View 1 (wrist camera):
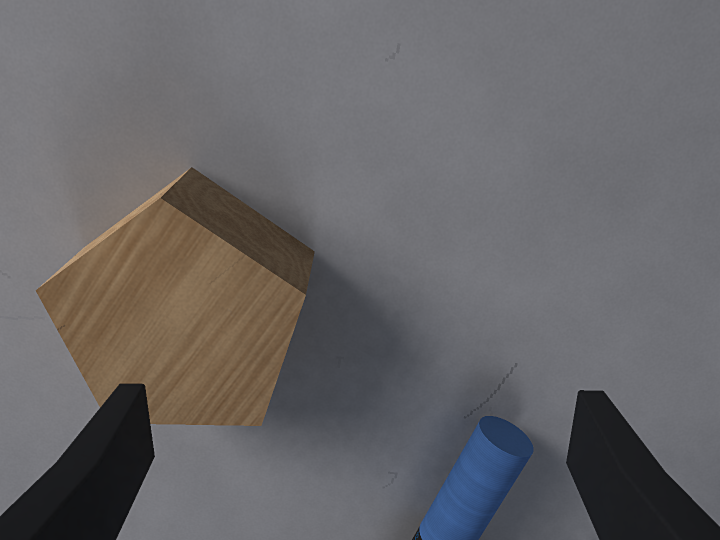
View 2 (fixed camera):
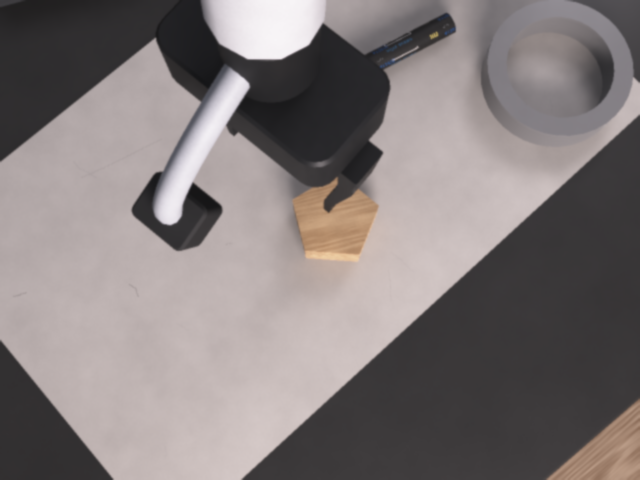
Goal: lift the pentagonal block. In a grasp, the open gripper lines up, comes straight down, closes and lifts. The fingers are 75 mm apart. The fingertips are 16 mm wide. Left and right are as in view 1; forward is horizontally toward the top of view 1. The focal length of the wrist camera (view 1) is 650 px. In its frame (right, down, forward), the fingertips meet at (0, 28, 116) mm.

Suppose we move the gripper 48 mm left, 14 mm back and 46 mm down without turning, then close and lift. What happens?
It's held firmly, and lifts cleanly.
